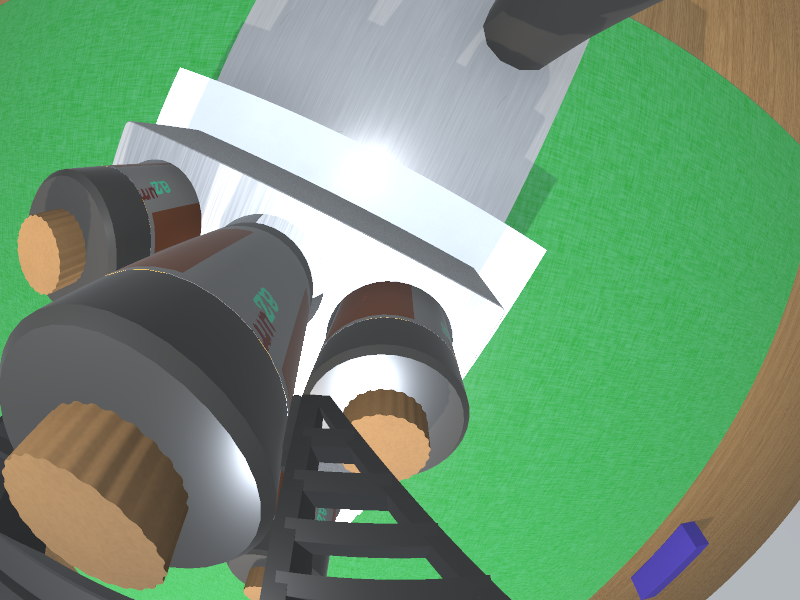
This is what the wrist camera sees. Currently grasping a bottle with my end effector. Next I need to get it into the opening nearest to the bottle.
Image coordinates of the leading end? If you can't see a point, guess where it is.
(250, 286)

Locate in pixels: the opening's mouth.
(261, 278)

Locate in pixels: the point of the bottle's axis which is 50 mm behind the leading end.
(210, 334)

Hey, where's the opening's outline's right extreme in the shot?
(324, 278)

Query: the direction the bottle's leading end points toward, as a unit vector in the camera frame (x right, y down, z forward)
[-0.16, -0.29, 0.94]

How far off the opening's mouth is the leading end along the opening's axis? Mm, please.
11 mm

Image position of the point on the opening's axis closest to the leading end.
(252, 286)

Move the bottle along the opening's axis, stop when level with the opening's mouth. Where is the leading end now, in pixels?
(259, 278)

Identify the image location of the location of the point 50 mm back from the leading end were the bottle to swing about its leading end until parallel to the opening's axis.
(186, 340)

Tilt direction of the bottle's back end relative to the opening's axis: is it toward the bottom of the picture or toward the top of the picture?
up

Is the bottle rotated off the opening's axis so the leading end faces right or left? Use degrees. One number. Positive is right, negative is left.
-9

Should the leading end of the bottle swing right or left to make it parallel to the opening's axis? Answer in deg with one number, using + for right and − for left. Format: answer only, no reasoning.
9
